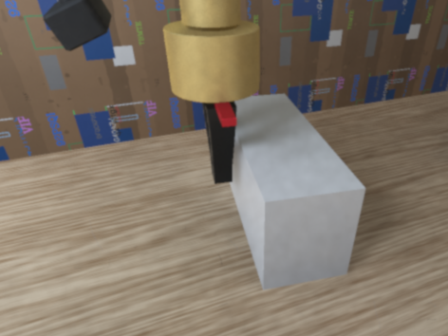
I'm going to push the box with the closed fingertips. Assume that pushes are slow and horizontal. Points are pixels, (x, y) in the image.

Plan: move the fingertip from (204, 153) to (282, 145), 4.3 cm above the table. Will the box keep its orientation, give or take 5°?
No
